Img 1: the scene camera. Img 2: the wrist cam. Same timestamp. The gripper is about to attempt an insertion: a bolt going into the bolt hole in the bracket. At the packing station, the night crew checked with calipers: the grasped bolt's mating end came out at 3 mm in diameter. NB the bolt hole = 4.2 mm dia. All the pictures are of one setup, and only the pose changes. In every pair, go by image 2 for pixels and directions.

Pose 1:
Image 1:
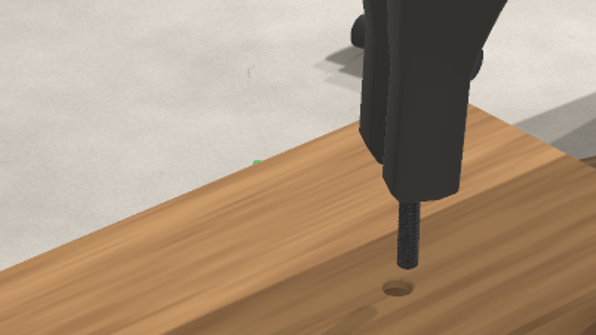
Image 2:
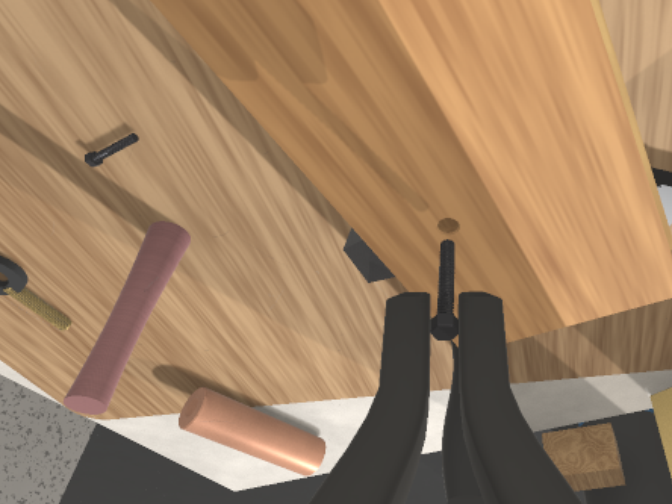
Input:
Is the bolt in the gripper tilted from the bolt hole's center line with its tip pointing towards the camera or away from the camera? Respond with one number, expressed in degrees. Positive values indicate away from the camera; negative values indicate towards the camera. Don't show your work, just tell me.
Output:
2
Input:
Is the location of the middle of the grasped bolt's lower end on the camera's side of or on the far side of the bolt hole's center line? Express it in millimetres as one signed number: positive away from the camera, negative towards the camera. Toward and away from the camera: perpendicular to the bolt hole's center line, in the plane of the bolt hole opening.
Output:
1.3
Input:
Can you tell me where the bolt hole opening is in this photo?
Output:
[447, 226]
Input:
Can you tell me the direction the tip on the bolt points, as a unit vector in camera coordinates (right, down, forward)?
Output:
[0.00, -0.69, 0.72]

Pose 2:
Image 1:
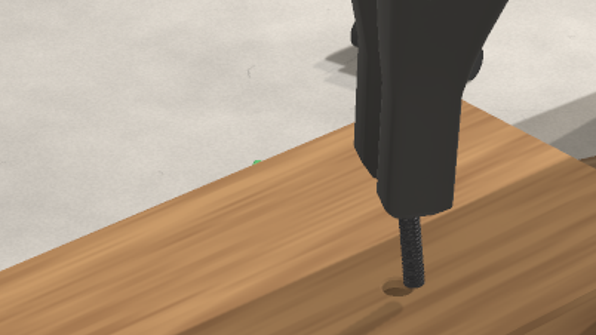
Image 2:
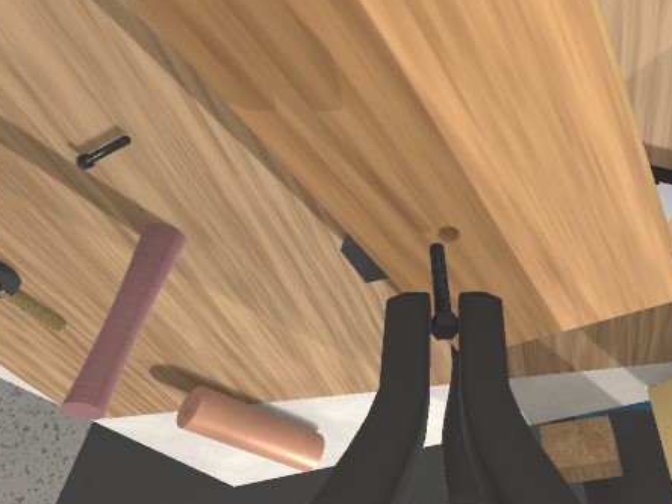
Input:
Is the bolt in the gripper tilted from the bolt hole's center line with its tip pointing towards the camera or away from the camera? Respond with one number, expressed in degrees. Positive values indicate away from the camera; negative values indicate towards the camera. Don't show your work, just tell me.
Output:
6
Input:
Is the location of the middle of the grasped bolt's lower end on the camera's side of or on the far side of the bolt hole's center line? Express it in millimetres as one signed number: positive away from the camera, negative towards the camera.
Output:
1.7
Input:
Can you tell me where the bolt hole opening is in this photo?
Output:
[448, 234]
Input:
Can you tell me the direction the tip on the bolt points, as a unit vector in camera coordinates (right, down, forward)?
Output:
[-0.11, -0.65, 0.75]

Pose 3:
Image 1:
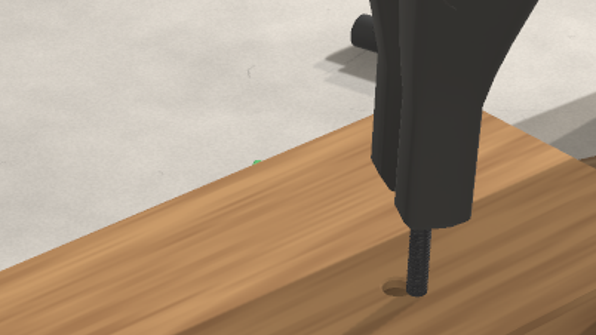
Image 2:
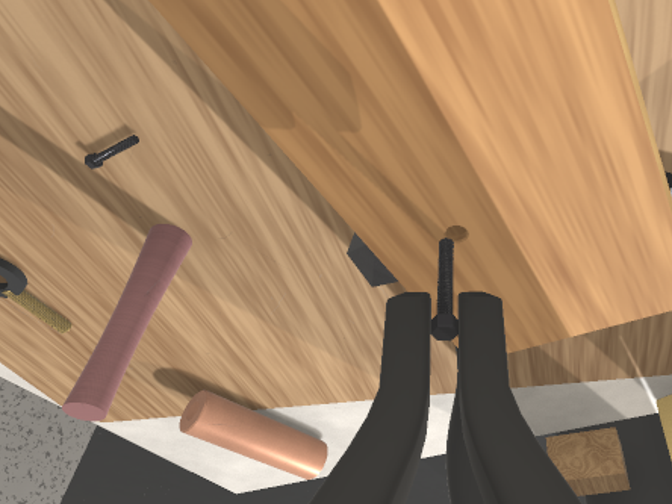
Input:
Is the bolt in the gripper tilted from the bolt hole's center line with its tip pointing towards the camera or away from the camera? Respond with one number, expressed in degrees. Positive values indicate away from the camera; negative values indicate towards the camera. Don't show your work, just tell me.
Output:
0
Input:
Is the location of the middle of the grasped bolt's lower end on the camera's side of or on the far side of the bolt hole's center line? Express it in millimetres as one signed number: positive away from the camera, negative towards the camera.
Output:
2.2
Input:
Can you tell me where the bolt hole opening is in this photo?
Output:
[456, 234]
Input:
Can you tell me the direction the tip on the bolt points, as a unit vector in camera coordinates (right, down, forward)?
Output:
[-0.01, -0.71, 0.70]

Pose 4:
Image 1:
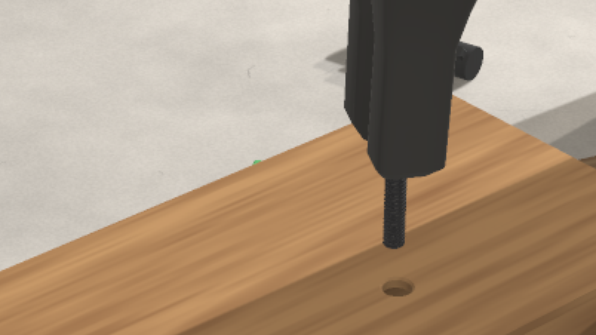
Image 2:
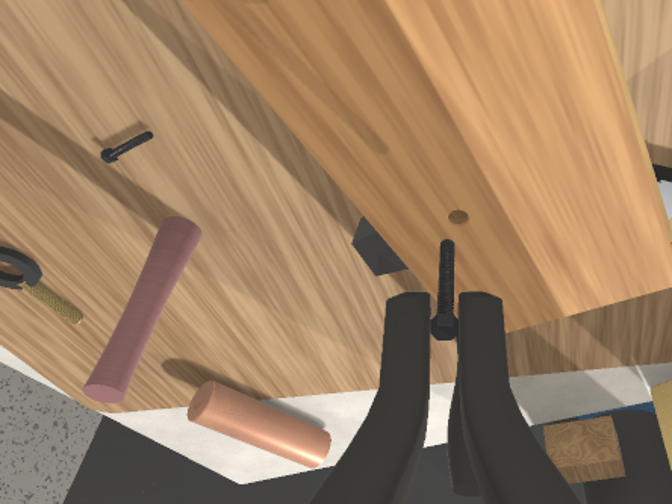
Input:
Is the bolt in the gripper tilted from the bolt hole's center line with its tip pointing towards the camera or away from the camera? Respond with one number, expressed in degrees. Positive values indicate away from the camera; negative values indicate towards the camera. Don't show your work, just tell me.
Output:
2
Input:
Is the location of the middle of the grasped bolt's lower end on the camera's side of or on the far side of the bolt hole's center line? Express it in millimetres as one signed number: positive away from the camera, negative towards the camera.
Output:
-1.5
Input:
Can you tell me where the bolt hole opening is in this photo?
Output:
[458, 218]
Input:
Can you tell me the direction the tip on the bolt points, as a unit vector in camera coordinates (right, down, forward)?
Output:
[0.00, -0.69, 0.72]
